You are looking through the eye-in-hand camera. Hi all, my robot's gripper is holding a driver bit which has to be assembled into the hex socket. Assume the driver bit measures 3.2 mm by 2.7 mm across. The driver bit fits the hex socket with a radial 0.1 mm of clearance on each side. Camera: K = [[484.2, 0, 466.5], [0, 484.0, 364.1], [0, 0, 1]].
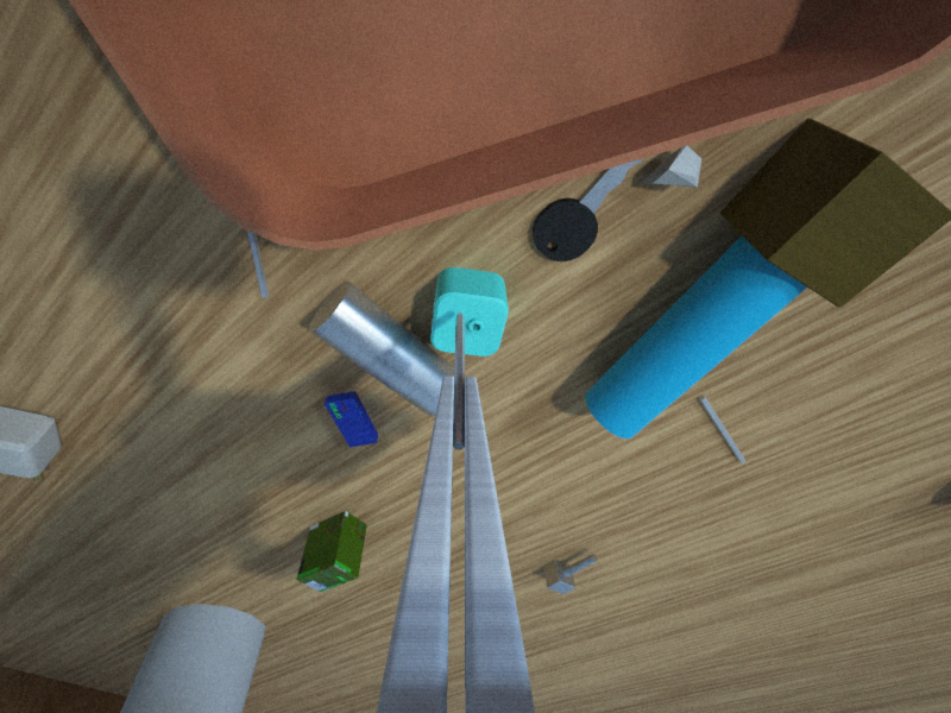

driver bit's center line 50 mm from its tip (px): [459, 417]

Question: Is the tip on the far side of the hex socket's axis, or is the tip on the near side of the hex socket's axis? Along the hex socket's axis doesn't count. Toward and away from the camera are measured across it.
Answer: near side

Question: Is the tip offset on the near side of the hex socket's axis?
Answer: yes

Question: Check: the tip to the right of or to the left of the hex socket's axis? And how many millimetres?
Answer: left, 5.7 mm

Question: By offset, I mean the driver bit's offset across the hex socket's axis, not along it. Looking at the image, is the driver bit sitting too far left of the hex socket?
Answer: Yes
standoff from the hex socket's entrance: 4.1 mm
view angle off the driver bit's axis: 33 deg
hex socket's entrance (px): [476, 327]
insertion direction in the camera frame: [-0.01, -0.65, 0.76]
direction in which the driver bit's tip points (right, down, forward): [0.00, -0.63, 0.78]
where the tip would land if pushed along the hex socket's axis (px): [460, 309]

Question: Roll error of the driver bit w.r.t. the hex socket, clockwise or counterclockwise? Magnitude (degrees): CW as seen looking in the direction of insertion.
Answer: Unclear from this view: probably between 25 deg clockwise and 15 deg counterclockwise. I'd look again from closer, or from another side.
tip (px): [460, 316]
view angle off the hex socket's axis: 36 deg
